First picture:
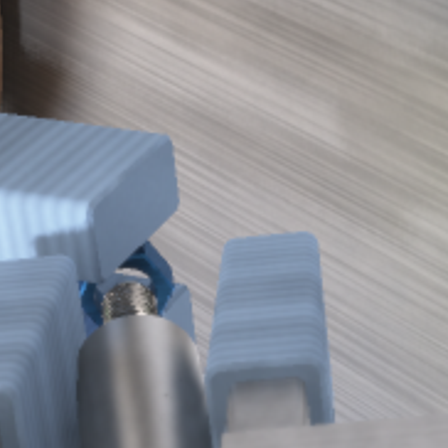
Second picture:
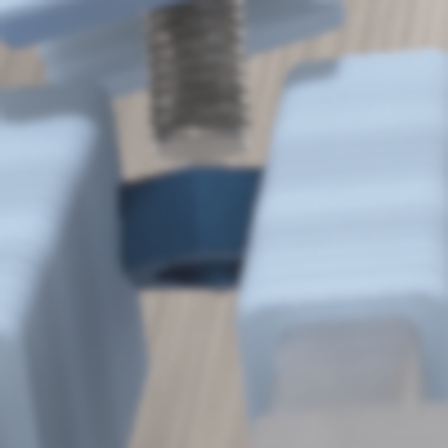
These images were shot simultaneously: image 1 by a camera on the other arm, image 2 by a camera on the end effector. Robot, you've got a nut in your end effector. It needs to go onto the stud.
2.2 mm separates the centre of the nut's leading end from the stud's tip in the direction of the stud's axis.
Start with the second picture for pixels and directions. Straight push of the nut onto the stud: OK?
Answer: Yes. It's lined up and straight, so slide it straight on.
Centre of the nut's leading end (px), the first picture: [125, 296]
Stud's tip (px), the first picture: [128, 303]
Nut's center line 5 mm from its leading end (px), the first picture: [122, 273]
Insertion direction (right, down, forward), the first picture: [0.13, 0.50, -0.86]
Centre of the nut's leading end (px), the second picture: [208, 185]
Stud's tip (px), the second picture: [201, 148]
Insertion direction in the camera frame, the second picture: [-0.07, -0.97, 0.24]
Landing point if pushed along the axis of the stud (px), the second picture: [205, 147]
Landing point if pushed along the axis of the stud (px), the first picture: [126, 306]
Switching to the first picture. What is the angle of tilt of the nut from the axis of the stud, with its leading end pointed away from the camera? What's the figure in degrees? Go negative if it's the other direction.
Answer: 0.2
